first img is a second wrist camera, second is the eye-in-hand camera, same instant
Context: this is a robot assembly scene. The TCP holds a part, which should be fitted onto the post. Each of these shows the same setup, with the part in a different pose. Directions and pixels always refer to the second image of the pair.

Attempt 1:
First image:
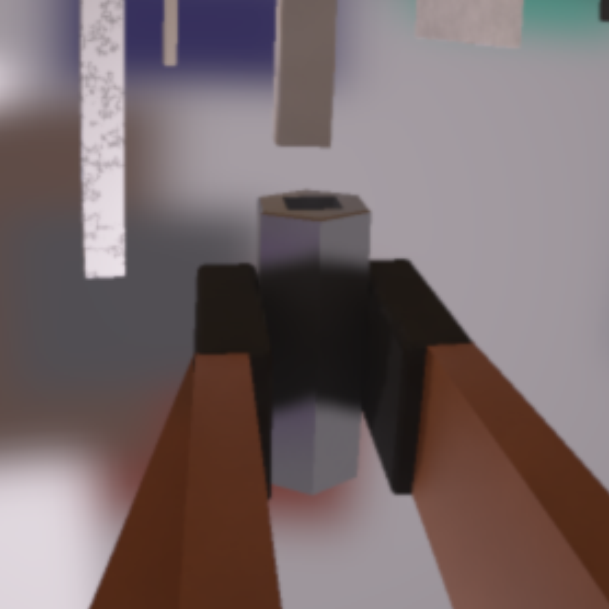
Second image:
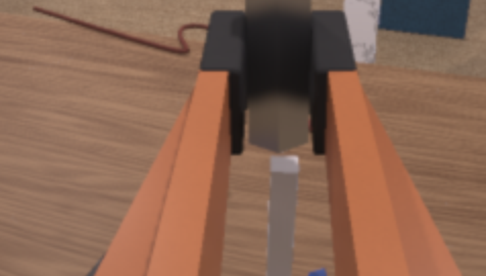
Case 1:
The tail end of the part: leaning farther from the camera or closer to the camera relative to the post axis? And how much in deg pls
0 deg
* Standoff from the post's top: 7.5 mm

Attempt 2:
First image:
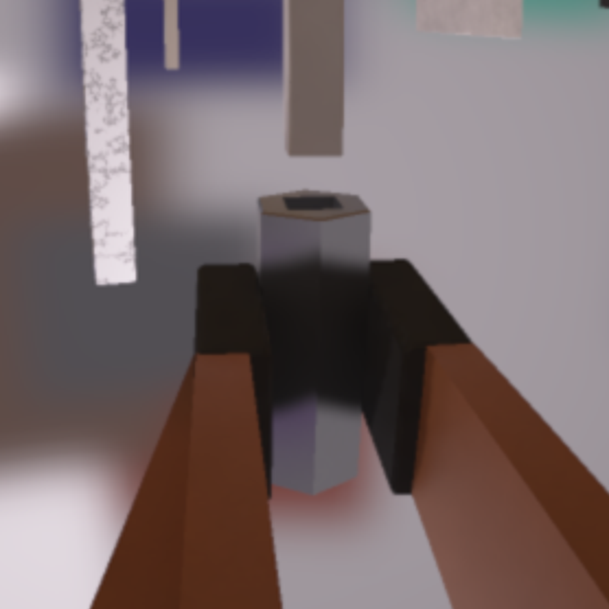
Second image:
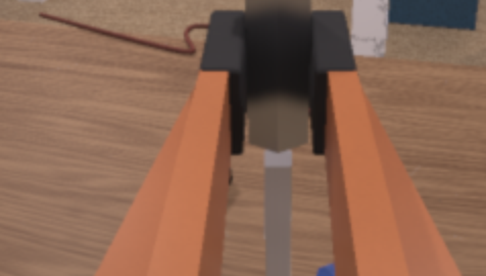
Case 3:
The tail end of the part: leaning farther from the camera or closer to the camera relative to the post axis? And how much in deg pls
0 deg
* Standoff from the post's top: 6.3 mm

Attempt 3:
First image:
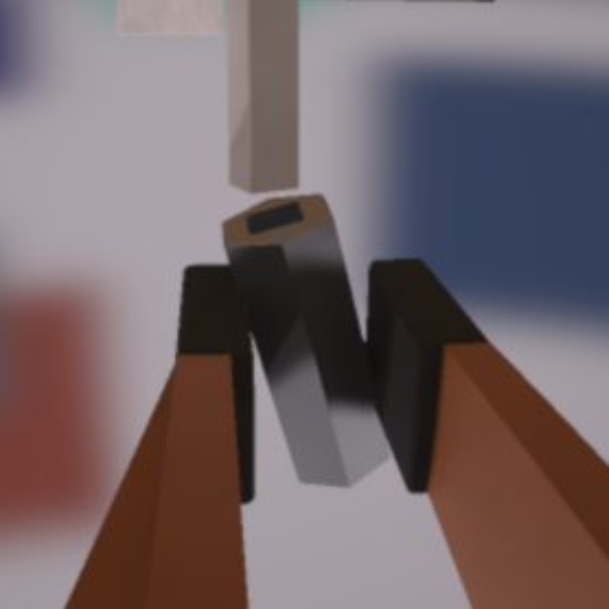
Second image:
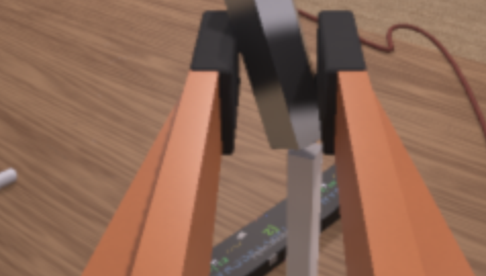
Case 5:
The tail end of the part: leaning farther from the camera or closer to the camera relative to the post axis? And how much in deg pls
Farther, 5 deg
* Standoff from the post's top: 3.9 mm

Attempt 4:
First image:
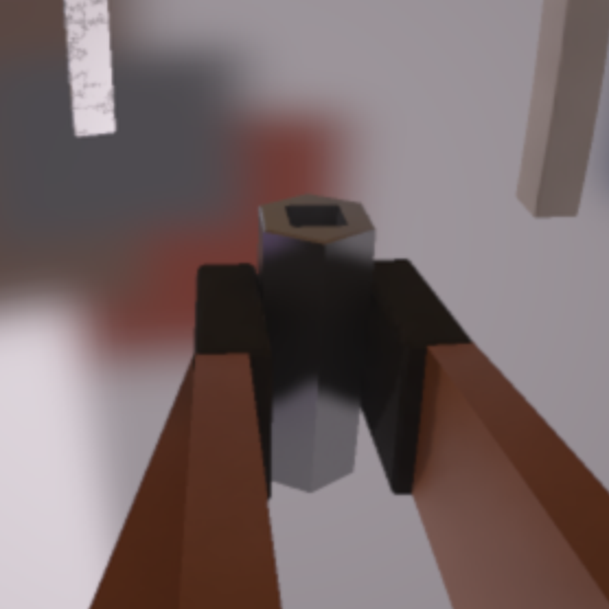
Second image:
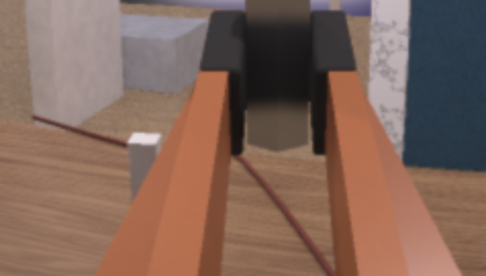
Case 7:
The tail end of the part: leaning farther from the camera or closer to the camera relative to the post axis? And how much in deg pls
Closer, 5 deg
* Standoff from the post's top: 0.7 mm

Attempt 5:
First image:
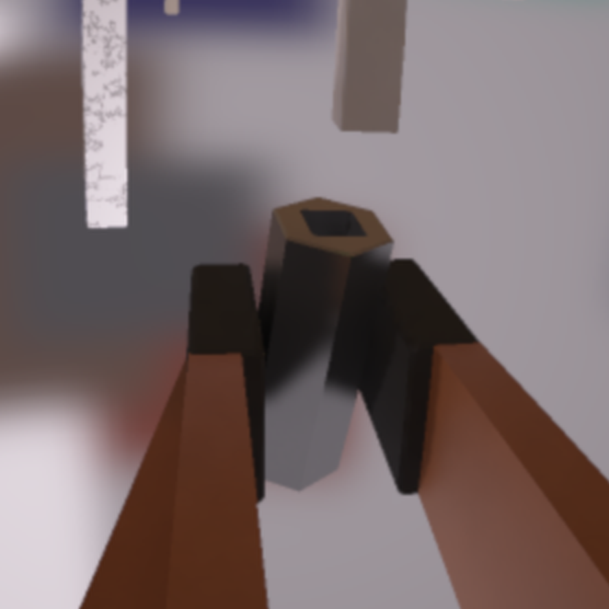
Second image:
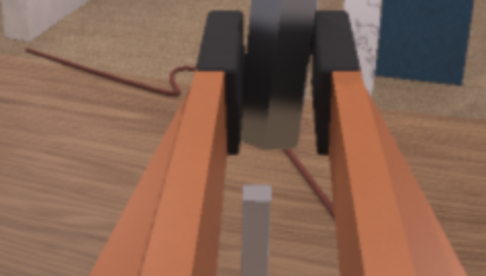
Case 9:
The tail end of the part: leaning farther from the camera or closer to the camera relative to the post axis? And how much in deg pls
Farther, 7 deg
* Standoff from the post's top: 12.4 mm

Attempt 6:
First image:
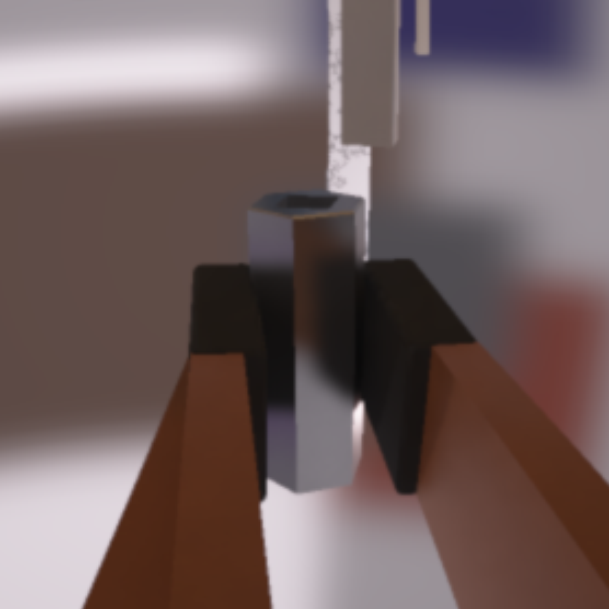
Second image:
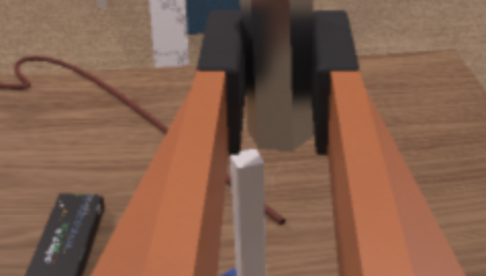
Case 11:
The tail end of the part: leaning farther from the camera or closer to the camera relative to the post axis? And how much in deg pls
Closer, 2 deg
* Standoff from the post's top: 7.1 mm
